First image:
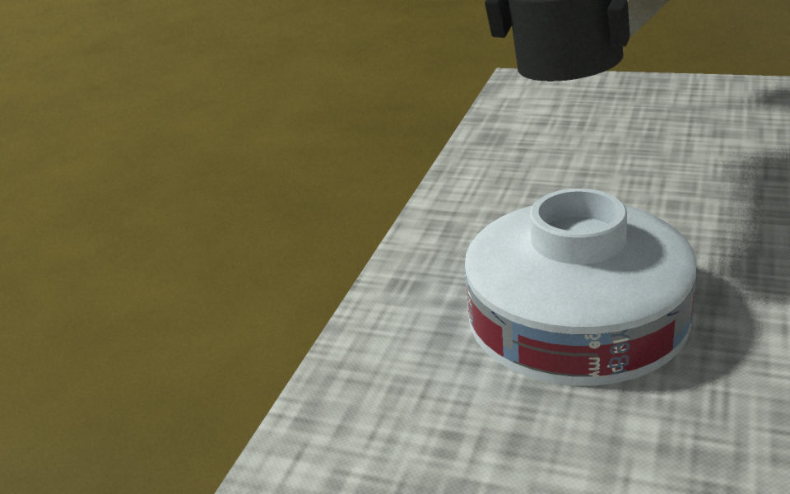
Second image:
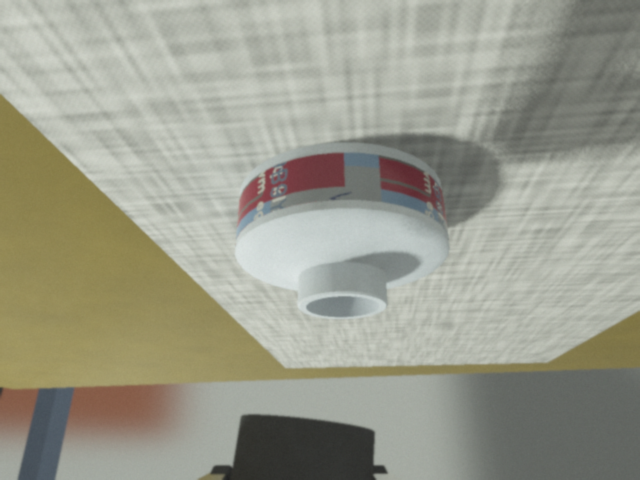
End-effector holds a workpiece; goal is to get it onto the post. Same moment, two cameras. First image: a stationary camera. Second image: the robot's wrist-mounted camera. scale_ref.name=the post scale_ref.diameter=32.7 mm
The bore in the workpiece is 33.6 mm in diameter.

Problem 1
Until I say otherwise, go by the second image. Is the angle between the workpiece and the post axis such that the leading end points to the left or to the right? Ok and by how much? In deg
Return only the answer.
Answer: 6° right
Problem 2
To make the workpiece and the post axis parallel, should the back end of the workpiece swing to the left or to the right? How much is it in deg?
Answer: 6° right
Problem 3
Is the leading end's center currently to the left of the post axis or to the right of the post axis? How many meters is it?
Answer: 0.011 m left
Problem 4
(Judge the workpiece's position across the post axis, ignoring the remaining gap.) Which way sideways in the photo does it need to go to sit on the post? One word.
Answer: right
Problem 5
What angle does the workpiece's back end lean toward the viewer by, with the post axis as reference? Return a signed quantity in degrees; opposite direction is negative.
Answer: 1
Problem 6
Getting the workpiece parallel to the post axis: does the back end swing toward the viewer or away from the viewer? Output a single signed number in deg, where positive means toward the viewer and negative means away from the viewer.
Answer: -1
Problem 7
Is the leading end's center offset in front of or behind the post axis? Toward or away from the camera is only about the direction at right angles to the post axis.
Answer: in front
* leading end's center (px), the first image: (569, 62)
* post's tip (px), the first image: (578, 210)
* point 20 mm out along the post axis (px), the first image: (578, 158)
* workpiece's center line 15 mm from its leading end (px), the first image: (565, 20)
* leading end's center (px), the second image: (307, 423)
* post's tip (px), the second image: (342, 307)
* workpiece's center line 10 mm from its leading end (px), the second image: (303, 464)
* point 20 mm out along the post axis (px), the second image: (344, 363)
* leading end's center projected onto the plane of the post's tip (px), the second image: (308, 279)
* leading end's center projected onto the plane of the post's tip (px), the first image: (569, 167)
